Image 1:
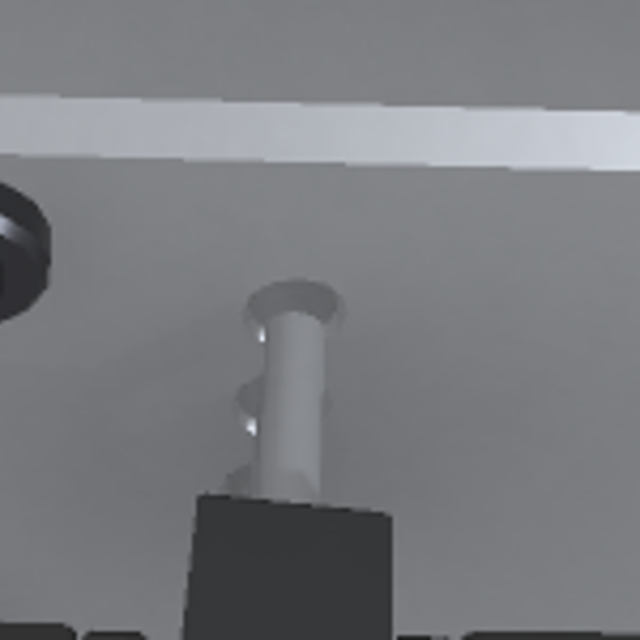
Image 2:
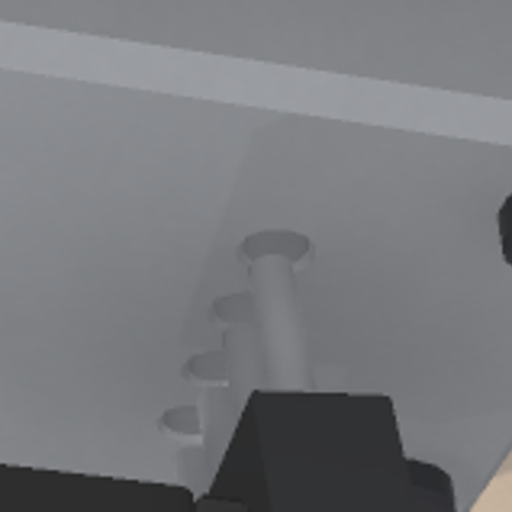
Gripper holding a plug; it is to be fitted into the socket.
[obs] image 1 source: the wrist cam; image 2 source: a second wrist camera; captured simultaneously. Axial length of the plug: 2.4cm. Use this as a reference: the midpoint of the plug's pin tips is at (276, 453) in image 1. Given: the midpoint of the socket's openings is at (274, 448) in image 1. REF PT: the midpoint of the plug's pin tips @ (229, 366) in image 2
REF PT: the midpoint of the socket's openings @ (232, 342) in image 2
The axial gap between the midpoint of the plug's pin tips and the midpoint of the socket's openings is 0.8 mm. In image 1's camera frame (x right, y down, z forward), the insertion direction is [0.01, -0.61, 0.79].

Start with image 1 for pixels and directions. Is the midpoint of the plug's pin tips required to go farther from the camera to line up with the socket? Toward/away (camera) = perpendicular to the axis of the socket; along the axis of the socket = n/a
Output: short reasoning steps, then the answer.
Image 1: leading end at (276, 453), socket at (274, 448)
Image 2: leading end at (229, 366), socket at (232, 342)
Let g be the gap along the axis, d the offset away from image 1's camera, and s the offset to the right in image 1
s ≈ 0.1 mm
In image 1 it looks 0.2 mm out along the axis: 0.81 g + 0.59 d = 0.2
In image 2 it looks 1.1 mm out along the axis: 0.85 g - 0.52 d - 0.07 s = 1.1
Solving: g = 0.8 mm, d = -0.8 mm
=> yes
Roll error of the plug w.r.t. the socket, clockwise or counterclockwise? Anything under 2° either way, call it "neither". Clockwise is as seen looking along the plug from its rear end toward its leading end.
neither
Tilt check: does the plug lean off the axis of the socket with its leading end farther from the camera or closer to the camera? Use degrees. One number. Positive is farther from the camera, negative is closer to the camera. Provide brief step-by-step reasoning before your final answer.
If it were straight, the plug would be seen about 54° from end-on
It's seen about 57° from end-on
Its rear end leans 57 - 54 = 3° farther from the camera, so its leading end points closer to the camera
=> -3
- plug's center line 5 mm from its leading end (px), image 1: (271, 579)
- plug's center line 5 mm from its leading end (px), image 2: (245, 460)
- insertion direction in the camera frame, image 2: [0.02, -0.68, 0.74]
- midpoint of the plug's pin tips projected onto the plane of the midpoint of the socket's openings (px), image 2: (228, 351)
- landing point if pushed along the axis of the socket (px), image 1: (275, 435)
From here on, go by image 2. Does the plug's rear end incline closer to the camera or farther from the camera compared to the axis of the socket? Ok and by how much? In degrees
2° closer
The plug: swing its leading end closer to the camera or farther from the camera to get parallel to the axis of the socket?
closer
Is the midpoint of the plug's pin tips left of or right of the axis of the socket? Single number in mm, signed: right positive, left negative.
-0.2
